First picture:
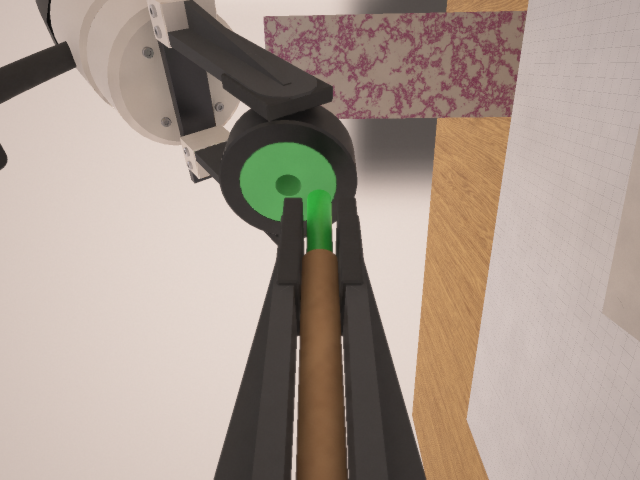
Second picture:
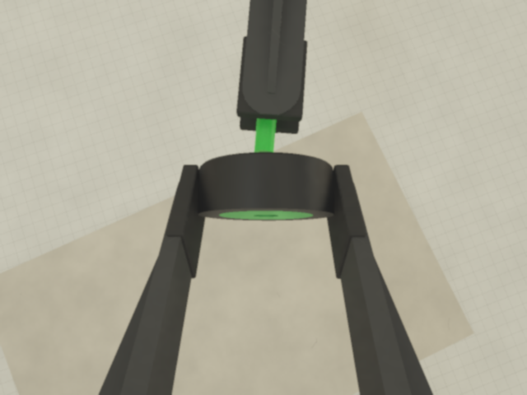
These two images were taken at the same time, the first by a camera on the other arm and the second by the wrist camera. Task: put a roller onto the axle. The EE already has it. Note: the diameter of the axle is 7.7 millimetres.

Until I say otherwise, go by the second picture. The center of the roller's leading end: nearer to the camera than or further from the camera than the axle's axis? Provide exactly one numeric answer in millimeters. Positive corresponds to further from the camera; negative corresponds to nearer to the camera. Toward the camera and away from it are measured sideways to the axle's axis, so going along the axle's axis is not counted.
-10.5
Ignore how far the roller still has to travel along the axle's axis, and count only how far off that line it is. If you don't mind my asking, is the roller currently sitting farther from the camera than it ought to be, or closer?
closer
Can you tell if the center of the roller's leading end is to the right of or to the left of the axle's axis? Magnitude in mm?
right, 1.3 mm
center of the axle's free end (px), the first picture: [319, 198]
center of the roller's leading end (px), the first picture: [288, 185]
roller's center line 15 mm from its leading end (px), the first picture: [290, 162]
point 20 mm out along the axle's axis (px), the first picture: [318, 161]
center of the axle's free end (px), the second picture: [263, 152]
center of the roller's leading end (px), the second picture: [266, 168]
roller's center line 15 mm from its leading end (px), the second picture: [266, 210]
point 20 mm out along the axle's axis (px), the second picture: [259, 203]
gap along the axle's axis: 8.7 mm
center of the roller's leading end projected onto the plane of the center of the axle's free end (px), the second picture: [268, 145]
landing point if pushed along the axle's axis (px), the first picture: [287, 202]
